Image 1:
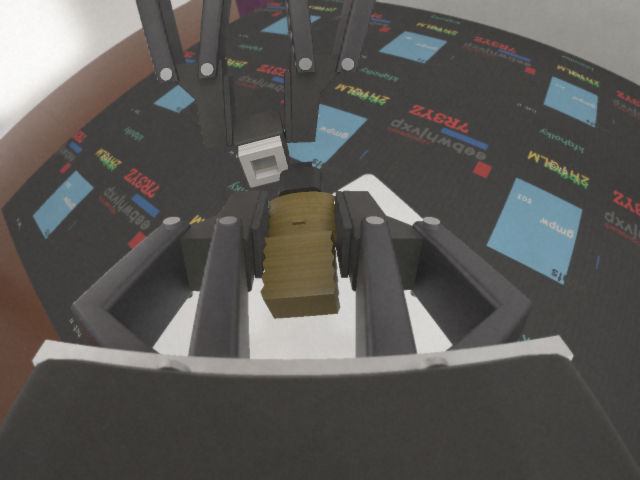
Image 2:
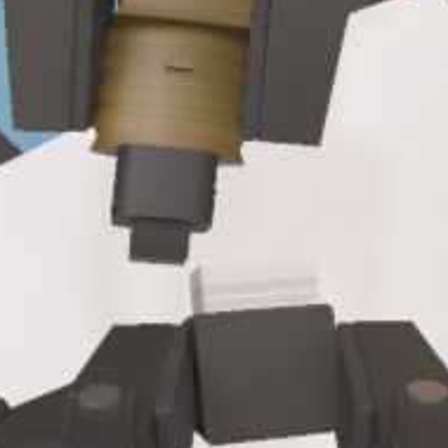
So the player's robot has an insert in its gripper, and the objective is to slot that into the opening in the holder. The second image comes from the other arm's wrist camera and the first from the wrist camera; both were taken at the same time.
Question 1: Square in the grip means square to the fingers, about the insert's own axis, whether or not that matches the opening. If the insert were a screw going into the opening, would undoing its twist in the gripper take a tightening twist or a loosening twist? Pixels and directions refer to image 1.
It would take a tightening twist of 10 degrees.

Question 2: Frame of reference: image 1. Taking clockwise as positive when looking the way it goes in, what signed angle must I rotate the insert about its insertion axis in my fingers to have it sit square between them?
10°

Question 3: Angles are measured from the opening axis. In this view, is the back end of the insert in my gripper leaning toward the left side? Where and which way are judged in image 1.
Yes

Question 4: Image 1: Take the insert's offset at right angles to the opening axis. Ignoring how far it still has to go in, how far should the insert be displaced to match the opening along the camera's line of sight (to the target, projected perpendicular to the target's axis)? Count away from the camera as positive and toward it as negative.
-3.1 mm

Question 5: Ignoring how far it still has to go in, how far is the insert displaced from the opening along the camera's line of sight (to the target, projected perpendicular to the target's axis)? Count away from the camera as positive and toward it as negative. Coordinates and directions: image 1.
+3.1 mm

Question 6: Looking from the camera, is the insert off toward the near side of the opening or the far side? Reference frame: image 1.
Far side

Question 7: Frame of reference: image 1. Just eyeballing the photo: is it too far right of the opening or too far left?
It's too far right.

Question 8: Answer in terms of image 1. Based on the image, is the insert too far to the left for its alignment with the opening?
No

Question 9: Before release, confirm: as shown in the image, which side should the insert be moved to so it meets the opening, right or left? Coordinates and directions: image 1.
Left
